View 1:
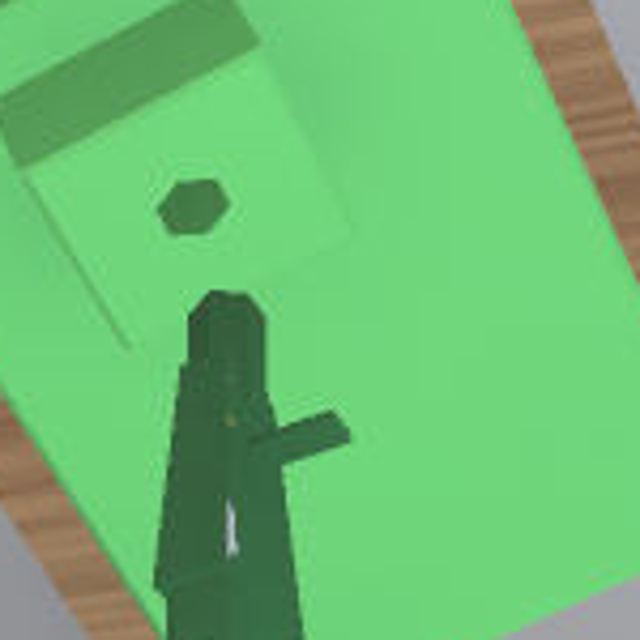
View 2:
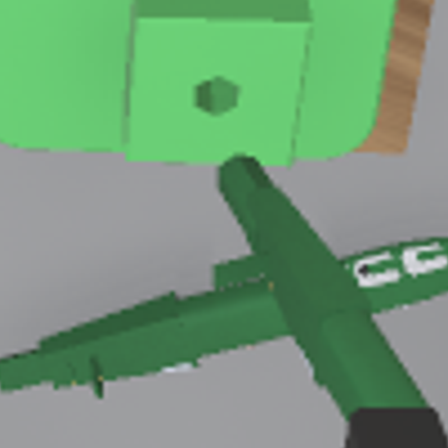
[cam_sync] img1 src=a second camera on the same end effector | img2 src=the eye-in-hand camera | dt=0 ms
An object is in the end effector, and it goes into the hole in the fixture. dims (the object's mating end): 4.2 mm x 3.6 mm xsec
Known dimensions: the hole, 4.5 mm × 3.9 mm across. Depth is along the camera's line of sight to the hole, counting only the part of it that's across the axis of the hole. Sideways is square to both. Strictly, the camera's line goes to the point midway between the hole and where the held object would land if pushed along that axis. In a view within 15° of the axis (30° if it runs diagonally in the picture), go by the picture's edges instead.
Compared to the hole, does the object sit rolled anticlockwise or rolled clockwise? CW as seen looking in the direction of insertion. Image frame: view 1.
Anticlockwise
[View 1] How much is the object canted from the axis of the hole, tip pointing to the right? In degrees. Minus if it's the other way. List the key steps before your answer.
Tip at (226, 313)
20 mm back along its center line: (229, 589)
If it were straight, that would be at (346, 551)
The difference has a component of 122.5 px to the left
At about 20.46 px/mm, that's 122.5 / 20.46 = 6.0 mm
Its rear end leans asin(6.0 / 20) = 17° that way, so its tip points to the right
Final answer: 17
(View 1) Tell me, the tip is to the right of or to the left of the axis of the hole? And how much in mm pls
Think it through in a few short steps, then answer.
Tip at (226, 313), hole at (193, 207)
Gap along the axis ≈ 10.2 mm
Pushed straight in, it lands at (174, 209)
Its miss has a component of 17.6 px to the left
Scale that way ≈ 17.73 px/mm
Offset = 17.6 / 17.73 = 1.0 mm
Final answer: Left, 1.0 mm
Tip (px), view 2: (235, 171)
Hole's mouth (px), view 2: (216, 96)
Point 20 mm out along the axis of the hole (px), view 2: (233, 240)
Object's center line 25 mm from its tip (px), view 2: (361, 372)
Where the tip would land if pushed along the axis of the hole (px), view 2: (227, 101)
